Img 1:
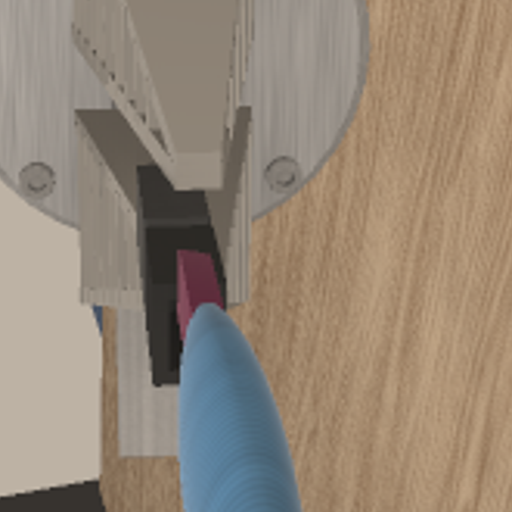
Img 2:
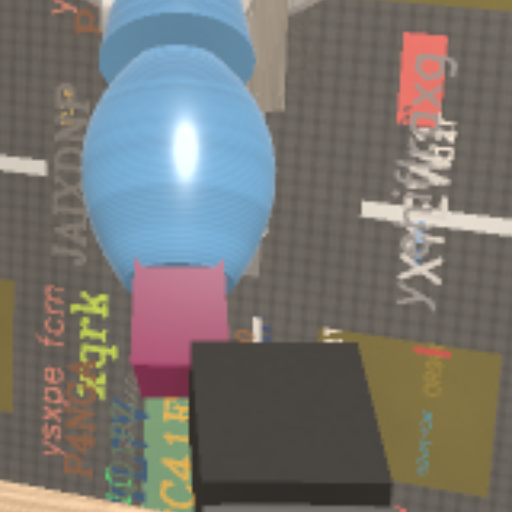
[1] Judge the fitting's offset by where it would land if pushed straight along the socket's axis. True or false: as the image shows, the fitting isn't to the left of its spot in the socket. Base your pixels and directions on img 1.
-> True
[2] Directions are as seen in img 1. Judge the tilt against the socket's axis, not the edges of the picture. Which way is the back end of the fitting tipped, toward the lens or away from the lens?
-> Away from the lens
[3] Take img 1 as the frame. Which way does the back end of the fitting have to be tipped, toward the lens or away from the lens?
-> Toward the lens
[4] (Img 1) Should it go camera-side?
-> No.
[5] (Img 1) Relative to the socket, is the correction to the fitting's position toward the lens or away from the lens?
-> Away from the lens
